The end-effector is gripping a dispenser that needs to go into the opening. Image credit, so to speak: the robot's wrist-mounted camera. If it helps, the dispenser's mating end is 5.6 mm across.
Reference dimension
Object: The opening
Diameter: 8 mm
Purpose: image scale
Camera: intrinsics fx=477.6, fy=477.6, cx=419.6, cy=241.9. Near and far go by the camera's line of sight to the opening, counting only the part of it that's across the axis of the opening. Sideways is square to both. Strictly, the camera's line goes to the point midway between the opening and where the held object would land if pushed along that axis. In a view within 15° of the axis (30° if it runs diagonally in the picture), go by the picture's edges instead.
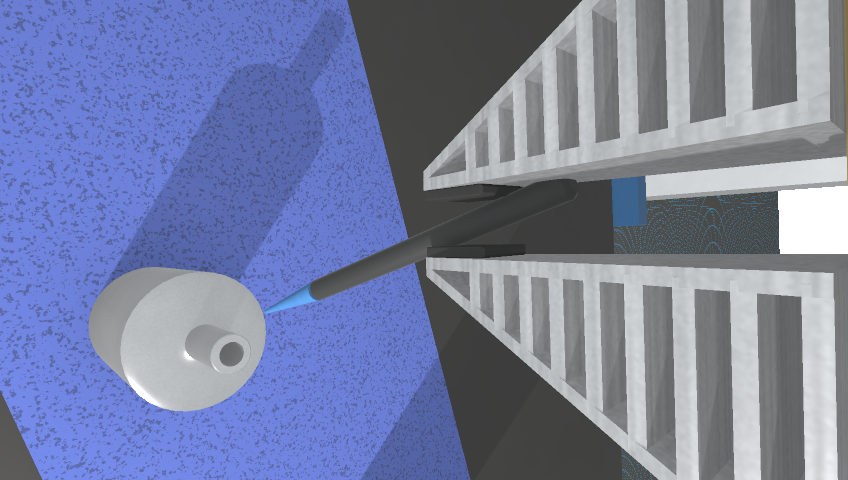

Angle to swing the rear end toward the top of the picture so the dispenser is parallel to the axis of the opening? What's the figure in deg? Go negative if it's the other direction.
-19
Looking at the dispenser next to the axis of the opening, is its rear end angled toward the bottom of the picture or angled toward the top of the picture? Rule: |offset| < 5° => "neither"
up
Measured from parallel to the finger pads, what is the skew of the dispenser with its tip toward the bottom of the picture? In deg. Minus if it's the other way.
+17
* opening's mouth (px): (231, 354)
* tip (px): (265, 311)
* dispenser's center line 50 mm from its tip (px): (375, 265)
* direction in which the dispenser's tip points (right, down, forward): [-0.73, 0.31, 0.60]
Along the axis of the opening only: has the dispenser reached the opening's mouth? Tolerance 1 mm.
no
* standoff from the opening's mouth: 17.1 mm
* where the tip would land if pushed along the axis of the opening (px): (243, 306)
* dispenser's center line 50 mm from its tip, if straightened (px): (359, 332)
